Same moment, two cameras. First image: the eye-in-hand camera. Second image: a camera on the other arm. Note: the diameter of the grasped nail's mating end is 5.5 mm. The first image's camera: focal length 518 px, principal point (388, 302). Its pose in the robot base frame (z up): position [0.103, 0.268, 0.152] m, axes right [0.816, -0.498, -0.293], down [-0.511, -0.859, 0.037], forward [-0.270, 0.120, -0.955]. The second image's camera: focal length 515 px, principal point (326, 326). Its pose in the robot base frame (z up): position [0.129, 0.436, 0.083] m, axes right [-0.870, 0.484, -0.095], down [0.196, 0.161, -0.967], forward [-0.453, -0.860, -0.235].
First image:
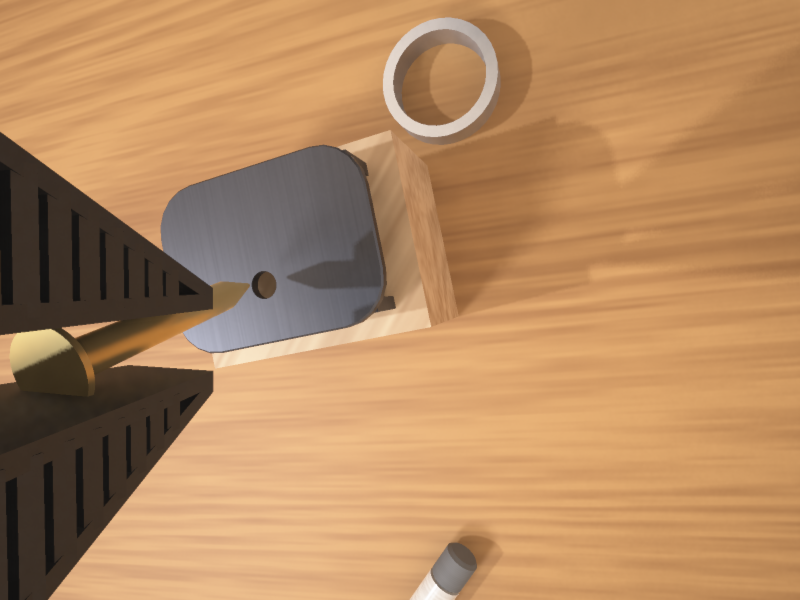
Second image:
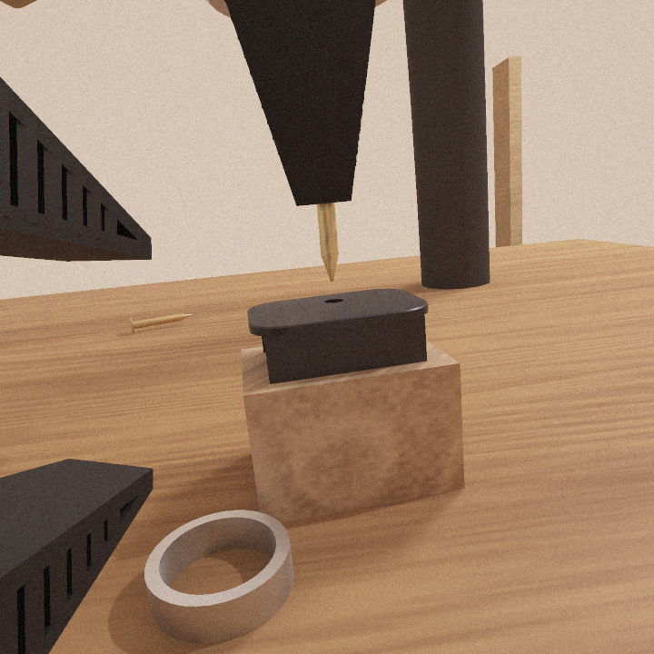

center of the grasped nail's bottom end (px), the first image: (248, 285)
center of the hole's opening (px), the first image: (263, 285)
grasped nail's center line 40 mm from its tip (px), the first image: (86, 356)
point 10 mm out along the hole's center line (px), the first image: (237, 285)
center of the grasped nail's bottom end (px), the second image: (331, 281)
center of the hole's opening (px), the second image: (333, 300)
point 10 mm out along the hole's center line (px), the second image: (330, 268)
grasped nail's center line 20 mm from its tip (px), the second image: (326, 216)
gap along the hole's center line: 6.1 mm
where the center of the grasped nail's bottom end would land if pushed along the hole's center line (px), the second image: (333, 300)
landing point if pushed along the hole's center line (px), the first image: (264, 285)

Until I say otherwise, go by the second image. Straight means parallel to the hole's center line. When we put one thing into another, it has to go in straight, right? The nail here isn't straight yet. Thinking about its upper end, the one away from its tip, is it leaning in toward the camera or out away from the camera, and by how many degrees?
Out away from the camera, 13 degrees.
